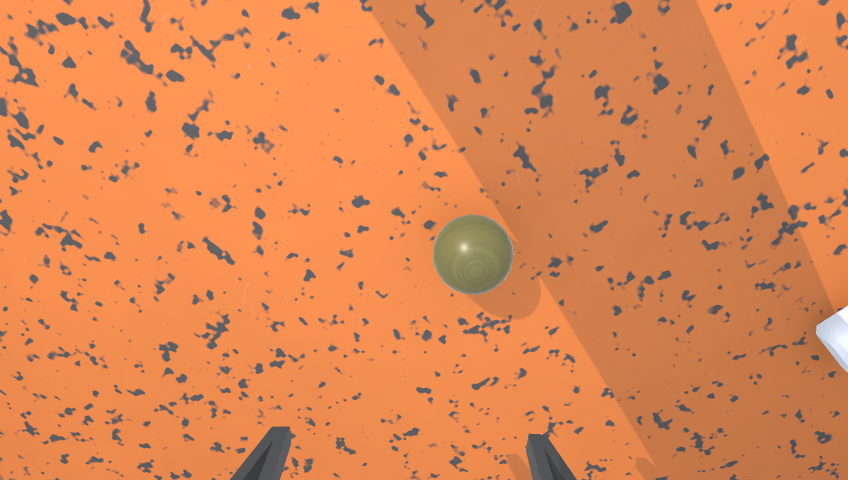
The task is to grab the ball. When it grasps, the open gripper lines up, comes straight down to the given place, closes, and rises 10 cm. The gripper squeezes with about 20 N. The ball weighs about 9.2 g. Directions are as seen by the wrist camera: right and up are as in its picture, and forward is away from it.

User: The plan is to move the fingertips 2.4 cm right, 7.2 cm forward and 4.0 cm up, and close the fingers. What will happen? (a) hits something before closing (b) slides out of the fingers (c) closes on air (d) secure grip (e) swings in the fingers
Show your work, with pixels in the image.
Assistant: Open fingertips: (404, 257) and (550, 262)
Their height above the table: 1.7 cm
Way in: clear.
The fingers overlap it by 1.4 cm from their tips.
Width at the pads: 3.0 cm
Once gripped, the pads press on it about 10° from head-on.
Weight: about 9.2 g
Center of mass: (472, 254), 0.1 cm horizontally from the middle of where it's gripped
The pads can hold that.
Answer: d

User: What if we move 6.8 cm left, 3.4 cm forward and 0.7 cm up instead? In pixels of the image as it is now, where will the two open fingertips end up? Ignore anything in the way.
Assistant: (99, 367) and (283, 373)

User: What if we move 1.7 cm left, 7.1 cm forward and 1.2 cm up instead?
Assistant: (296, 329) and (444, 334)

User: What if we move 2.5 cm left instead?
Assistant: (184, 435) and (422, 442)

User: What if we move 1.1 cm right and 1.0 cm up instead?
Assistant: (337, 391) and (574, 399)

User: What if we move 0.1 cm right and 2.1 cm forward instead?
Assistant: (313, 404) and (514, 410)

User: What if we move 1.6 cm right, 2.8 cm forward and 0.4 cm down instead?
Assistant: (370, 411) and (560, 417)

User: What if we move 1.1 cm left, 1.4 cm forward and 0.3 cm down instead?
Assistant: (264, 426) and (476, 432)
